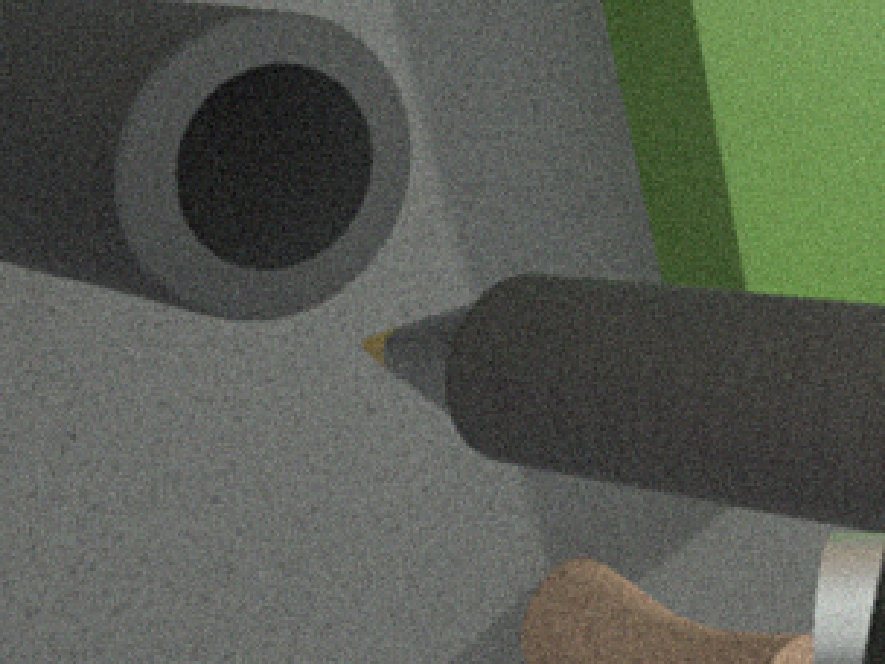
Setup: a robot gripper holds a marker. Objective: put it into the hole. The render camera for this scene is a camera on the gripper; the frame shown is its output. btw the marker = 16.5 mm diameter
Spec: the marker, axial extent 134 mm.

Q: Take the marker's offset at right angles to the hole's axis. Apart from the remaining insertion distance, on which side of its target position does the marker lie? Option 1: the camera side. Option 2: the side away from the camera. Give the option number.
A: 2
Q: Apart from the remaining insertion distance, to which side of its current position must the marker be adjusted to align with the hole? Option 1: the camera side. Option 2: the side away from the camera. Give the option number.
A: 1
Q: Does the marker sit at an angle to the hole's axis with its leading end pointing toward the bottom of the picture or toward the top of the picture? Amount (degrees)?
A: Down, 4°
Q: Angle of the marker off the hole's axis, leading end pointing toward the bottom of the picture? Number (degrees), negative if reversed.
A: 4
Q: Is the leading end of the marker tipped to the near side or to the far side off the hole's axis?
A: Far side
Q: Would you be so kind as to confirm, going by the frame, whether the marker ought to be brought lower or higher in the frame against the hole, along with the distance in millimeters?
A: Higher, 14.0 mm
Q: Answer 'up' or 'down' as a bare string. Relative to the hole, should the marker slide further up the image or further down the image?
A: up
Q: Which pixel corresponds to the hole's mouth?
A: x=280, y=166
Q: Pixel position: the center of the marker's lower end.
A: x=370, y=344
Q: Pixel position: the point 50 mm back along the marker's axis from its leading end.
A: x=783, y=402
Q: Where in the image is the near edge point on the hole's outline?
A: x=181, y=139
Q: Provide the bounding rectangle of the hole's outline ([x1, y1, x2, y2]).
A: [175, 63, 372, 270]
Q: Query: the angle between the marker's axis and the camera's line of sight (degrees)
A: 36°
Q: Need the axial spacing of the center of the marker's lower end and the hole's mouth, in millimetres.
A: 1.2 mm
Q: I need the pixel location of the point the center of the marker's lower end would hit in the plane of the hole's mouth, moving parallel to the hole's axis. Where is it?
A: x=361, y=342
